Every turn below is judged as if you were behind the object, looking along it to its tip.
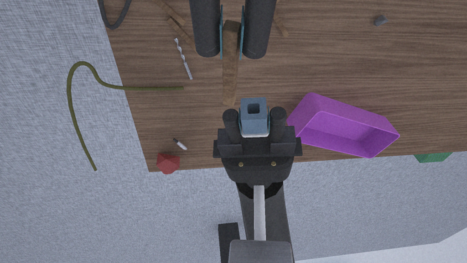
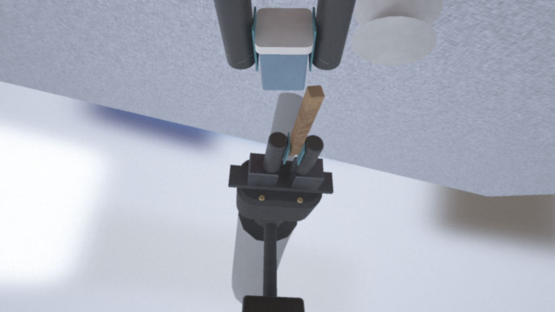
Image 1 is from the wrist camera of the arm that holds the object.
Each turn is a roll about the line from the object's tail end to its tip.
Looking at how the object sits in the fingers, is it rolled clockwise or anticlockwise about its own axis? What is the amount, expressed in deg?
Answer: Clockwise, 14°
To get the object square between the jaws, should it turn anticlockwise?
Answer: Yes
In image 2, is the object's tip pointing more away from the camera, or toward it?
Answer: Toward
